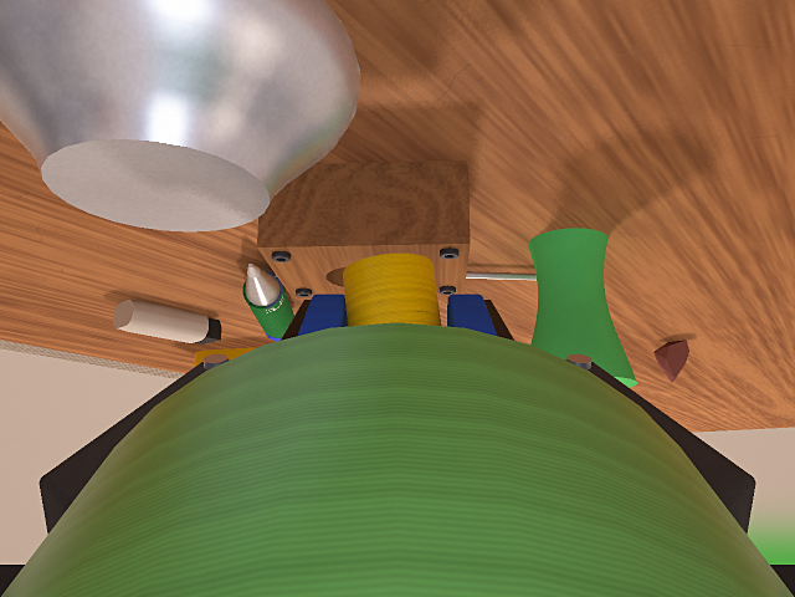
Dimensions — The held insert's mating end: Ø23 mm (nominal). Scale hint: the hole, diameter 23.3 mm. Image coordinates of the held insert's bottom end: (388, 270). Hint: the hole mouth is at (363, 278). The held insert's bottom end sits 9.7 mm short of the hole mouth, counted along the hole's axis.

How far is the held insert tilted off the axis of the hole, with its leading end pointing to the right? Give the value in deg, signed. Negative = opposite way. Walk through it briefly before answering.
Leading end at (388, 270)
10 mm back along its center line: (392, 308)
If it were straight, that would be at (387, 308)
The difference has a component of 4.4 px to the right
At about 4.03 px/mm, that's 4.4 / 4.03 = 1.1 mm
Its back end leans asin(1.1 / 10) = 6° that way, so its leading end points to the left
Final answer: -6
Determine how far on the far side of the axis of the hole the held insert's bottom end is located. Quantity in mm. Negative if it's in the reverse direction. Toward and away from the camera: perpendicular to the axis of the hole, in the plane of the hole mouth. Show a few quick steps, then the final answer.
Leading end at (388, 270), hole at (363, 278)
Gap along the axis ≈ 9.7 mm
Pushed straight in, it lands at (388, 234)
Its miss has a component of 43.6 px nearer to the camera
Scale that way ≈ 1.18 px/mm
Offset = 43.6 / 1.18 = 36.9 mm
Final answer: -36.9
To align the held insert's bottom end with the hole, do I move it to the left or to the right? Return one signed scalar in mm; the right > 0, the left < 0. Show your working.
Leading end at (388, 270), hole at (363, 278)
Gap along the axis ≈ 9.7 mm
Pushed straight in, it lands at (388, 234)
Its miss has a component of 23.6 px to the right
Scale that way ≈ 3.56 px/mm
Offset = 23.6 / 3.56 = 6.6 mm
Final answer: -6.6
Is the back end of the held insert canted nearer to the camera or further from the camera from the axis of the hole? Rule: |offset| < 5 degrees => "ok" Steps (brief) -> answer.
Leading end at (388, 270)
10 mm back along its center line: (392, 308)
If it were straight, that would be at (387, 308)
The difference has a component of 0.4 px nearer to the camera
At about 1.07 px/mm, that's 0.4 / 1.07 = 0.4 mm
Its back end leans asin(0.4 / 10) = 2° that way, so its leading end points further from the camera
Final answer: ok
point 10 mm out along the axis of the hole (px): (363, 309)
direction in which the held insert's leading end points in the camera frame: [-0.11, -0.95, 0.31]
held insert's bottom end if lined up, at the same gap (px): (363, 308)
